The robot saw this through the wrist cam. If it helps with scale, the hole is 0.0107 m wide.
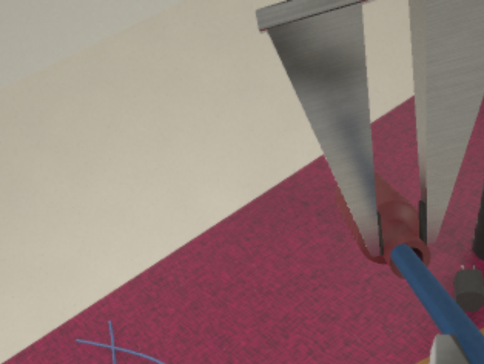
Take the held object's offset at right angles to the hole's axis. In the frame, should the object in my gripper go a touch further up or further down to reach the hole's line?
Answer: down
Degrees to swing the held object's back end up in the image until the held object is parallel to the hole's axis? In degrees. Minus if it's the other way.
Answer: -1
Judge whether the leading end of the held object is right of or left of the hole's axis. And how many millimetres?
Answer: left, 5 mm
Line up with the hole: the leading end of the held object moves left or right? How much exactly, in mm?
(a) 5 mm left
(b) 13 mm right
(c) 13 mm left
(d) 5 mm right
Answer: d
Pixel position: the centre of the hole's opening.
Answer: (410, 260)
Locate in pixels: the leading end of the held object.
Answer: (401, 254)
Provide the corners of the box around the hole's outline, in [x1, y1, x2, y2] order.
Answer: [397, 247, 423, 272]
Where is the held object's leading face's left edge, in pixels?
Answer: (391, 254)
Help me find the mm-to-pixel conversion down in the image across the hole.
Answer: 2.4
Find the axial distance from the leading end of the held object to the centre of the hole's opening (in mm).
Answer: 3 mm
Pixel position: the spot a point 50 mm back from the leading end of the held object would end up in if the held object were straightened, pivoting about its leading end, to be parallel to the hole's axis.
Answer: (440, 306)
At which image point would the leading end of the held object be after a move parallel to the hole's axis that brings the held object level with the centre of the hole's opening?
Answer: (399, 251)
